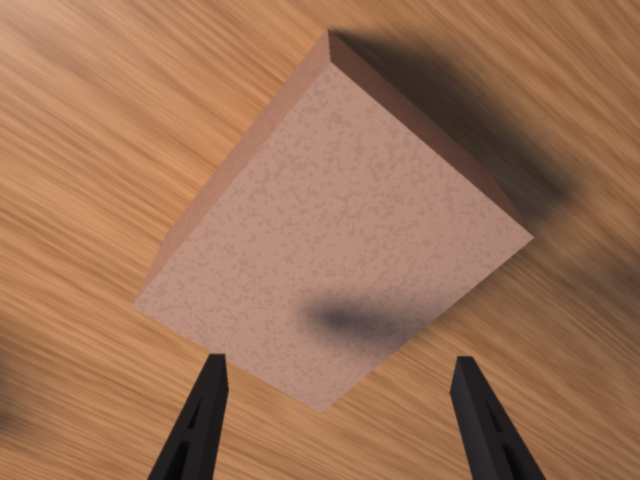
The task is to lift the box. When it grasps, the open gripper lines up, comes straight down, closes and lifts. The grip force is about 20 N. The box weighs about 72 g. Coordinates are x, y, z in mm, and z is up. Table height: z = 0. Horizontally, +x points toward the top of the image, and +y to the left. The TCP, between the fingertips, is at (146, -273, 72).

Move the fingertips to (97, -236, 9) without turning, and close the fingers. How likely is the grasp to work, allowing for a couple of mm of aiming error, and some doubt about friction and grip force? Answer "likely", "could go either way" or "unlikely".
unlikely

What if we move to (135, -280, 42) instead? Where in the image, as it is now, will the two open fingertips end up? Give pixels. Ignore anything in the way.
(269, 326) and (450, 328)

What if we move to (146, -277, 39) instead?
(257, 292) and (442, 294)

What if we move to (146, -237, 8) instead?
(153, 238) and (312, 240)

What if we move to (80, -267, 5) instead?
(251, 368) and (383, 369)

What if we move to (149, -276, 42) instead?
(251, 290) and (441, 292)

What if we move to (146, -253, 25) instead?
(187, 265) and (360, 268)

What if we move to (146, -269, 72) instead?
(209, 372) and (435, 374)

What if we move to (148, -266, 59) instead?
(208, 331) and (418, 333)
